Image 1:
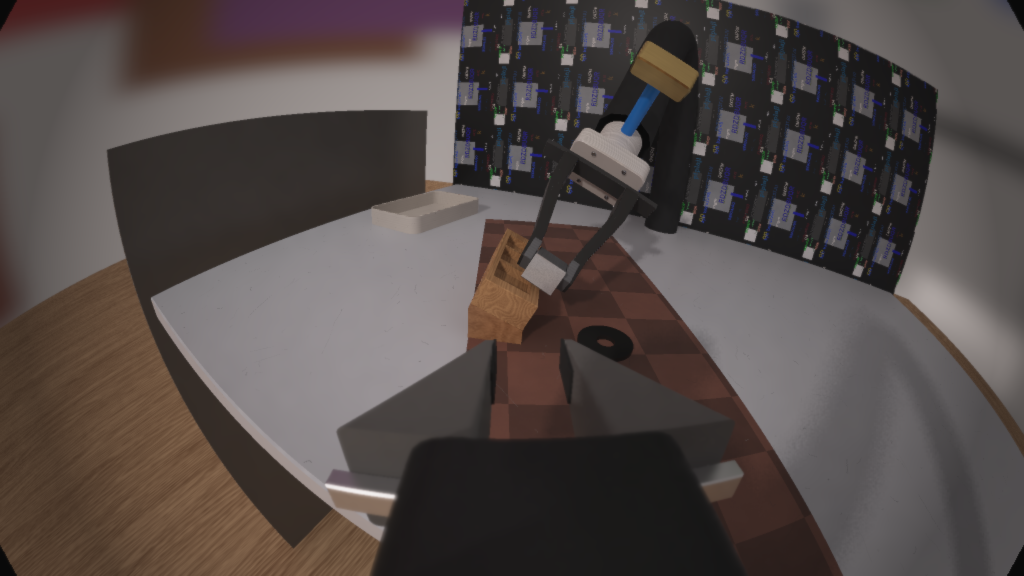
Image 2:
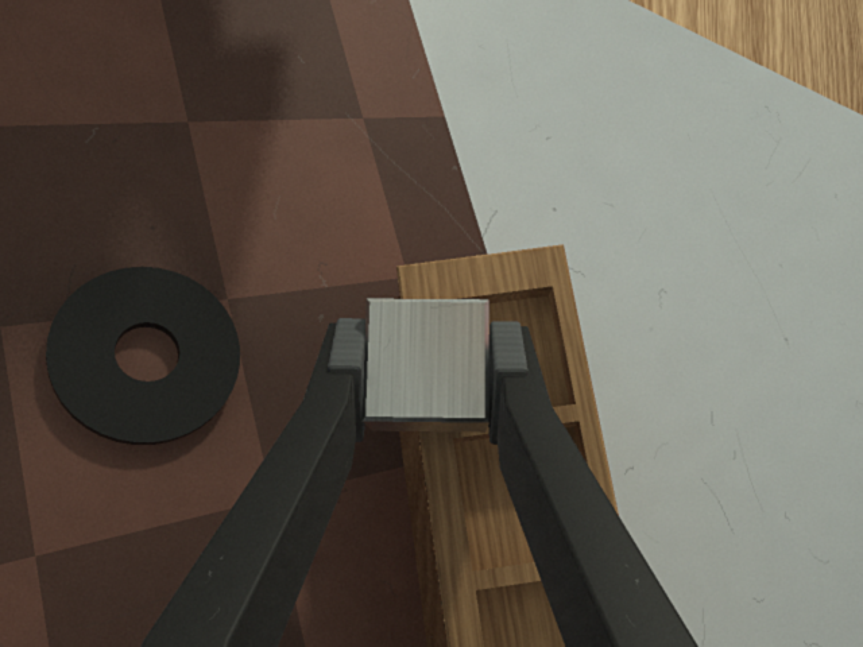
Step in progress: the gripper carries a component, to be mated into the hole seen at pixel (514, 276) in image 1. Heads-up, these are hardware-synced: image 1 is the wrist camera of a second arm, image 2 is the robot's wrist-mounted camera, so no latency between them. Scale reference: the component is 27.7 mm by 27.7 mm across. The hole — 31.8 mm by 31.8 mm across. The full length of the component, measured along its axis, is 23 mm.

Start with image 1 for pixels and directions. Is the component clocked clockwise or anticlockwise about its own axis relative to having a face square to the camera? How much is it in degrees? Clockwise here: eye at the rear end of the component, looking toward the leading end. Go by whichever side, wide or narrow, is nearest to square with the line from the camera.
Anticlockwise, 2.2 degrees
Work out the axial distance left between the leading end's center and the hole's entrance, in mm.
4.3 mm
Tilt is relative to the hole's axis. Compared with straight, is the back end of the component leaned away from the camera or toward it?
Away from the camera
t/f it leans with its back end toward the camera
false
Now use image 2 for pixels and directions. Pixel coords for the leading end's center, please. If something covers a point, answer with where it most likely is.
(430, 376)
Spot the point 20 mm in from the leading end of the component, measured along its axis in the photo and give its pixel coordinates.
(426, 361)
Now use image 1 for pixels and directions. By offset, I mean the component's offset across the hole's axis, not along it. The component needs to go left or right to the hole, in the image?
Left
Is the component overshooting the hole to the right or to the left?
right
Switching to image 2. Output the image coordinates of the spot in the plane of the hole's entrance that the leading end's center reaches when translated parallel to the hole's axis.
(430, 380)
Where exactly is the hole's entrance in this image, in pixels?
(503, 352)
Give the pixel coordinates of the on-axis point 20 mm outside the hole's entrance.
(509, 329)
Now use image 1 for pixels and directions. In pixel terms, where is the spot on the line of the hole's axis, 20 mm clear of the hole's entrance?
(526, 256)
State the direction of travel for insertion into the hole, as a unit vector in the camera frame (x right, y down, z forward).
[-0.47, 0.77, 0.44]
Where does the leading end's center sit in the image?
(537, 281)
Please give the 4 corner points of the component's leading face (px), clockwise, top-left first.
(527, 268), (552, 285), (548, 295), (521, 277)
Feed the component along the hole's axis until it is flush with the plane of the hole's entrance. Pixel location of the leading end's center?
(535, 285)
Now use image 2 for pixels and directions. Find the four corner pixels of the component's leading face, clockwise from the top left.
(380, 324), (482, 325), (482, 428), (376, 427)
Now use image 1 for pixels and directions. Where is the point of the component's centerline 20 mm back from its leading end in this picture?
(551, 262)
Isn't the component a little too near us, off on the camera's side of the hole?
No
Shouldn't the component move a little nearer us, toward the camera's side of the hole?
Yes
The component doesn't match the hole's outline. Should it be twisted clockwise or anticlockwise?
anticlockwise
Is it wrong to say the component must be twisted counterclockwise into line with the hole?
No
